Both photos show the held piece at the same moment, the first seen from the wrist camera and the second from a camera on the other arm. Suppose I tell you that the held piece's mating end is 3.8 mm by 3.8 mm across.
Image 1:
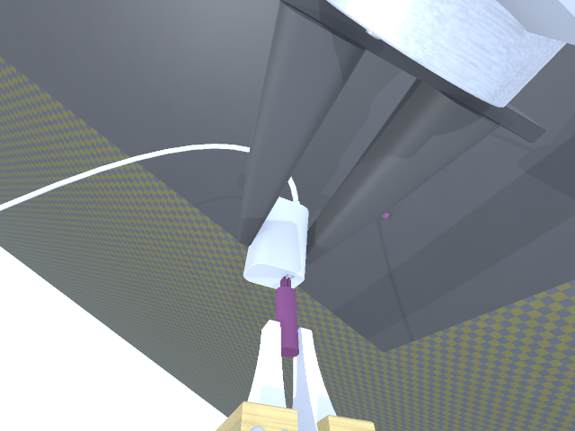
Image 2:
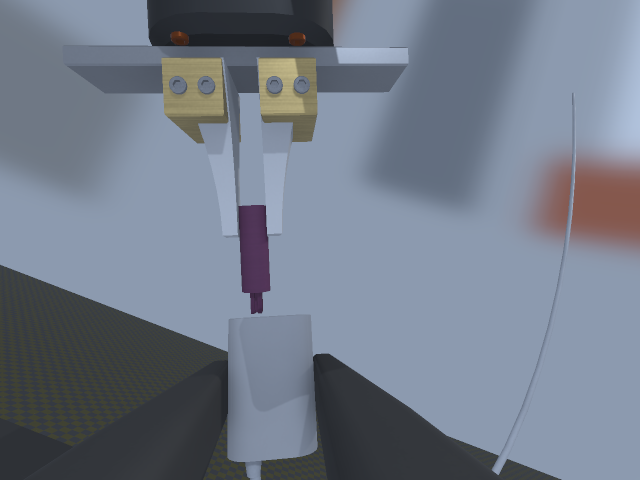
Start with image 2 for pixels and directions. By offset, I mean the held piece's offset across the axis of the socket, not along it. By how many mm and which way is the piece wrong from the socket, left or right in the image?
1.8 mm right
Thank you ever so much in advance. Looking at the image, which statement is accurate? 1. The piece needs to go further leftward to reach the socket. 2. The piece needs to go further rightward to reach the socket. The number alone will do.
1
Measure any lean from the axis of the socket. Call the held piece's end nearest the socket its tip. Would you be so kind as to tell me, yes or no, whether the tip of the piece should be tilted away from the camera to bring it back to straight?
No
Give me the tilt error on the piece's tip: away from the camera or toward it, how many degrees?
Away from the camera, 16°
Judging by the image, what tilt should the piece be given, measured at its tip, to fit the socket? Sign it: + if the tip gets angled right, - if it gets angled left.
-2°
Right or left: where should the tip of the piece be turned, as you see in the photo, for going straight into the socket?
left
